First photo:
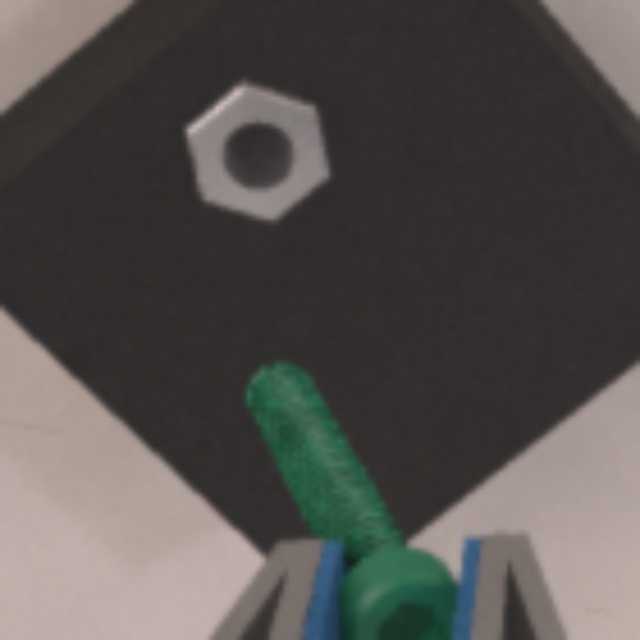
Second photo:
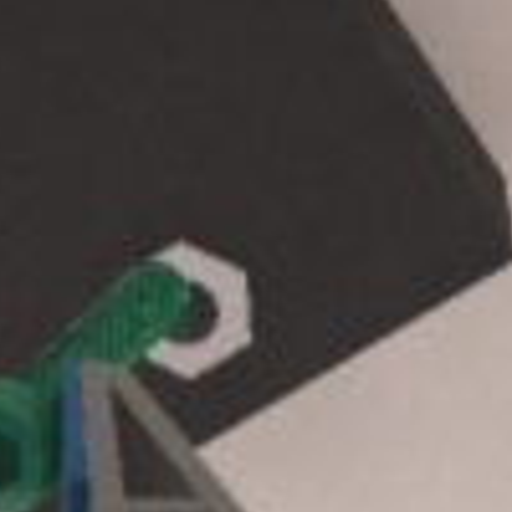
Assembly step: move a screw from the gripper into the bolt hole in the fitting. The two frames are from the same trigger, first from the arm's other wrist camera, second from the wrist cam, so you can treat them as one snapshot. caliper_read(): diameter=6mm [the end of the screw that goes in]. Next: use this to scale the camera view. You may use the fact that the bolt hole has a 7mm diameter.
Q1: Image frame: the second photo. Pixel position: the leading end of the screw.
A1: (158, 292)

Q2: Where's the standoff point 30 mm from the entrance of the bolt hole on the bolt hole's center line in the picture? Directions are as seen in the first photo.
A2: (263, 277)

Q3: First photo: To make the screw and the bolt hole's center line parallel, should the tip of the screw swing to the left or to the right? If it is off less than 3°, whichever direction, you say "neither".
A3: Right

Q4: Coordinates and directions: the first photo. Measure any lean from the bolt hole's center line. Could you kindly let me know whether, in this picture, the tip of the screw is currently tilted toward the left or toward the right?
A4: The tip is tilted toward the left.

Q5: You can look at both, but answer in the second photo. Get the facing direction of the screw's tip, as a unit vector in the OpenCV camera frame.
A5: [0.35, -0.32, 0.88]

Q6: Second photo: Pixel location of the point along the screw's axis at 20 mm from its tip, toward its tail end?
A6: (84, 366)

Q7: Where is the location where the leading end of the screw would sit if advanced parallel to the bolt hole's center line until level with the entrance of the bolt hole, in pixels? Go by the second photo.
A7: (185, 199)

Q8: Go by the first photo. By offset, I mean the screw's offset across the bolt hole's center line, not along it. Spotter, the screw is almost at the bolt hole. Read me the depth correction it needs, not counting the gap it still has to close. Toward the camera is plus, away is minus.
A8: +11.6 mm

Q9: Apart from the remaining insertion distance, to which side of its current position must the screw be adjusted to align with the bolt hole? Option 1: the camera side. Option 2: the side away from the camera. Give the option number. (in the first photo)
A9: 1

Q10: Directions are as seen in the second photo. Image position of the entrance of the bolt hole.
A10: (184, 312)

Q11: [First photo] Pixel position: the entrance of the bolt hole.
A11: (258, 156)

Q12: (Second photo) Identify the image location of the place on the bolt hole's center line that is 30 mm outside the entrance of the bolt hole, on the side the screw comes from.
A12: (156, 424)

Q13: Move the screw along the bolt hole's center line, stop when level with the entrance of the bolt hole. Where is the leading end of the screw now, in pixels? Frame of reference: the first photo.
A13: (273, 266)

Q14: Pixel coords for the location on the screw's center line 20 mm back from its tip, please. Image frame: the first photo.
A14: (336, 498)

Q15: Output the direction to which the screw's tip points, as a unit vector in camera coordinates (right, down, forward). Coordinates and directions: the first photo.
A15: [-0.35, -0.39, 0.85]

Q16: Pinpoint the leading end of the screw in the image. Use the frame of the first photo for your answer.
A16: (279, 392)

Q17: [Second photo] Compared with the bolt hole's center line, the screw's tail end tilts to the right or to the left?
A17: Left

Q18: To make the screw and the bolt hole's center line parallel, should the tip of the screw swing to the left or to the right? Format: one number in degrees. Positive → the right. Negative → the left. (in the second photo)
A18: -12
